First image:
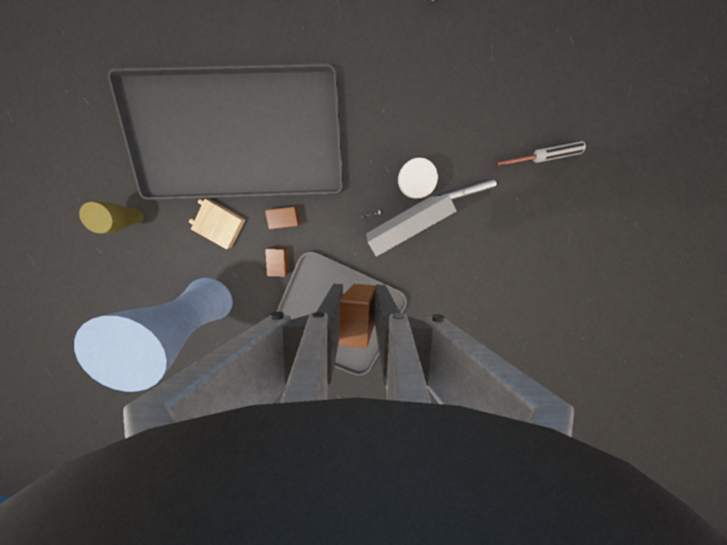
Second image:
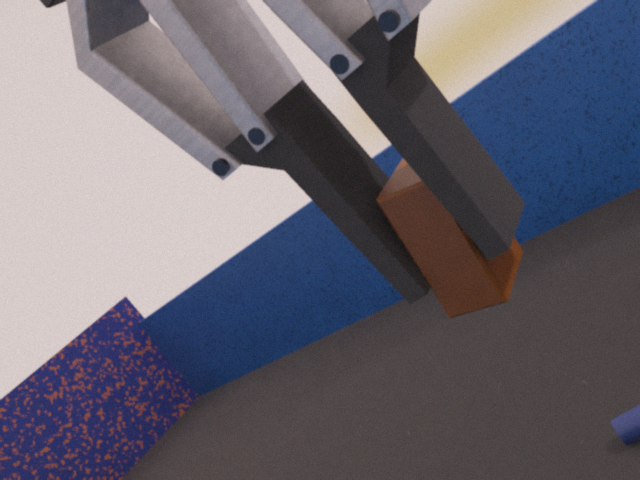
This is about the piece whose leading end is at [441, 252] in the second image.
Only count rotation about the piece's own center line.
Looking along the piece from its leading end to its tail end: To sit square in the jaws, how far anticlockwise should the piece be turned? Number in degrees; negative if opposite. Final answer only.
11
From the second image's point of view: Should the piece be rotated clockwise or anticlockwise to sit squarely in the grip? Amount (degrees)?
11° anticlockwise
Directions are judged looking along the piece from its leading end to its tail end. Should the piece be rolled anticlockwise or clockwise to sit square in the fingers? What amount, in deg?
11° anticlockwise
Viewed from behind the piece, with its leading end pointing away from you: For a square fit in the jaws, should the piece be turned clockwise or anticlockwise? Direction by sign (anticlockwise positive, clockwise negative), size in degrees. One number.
-11
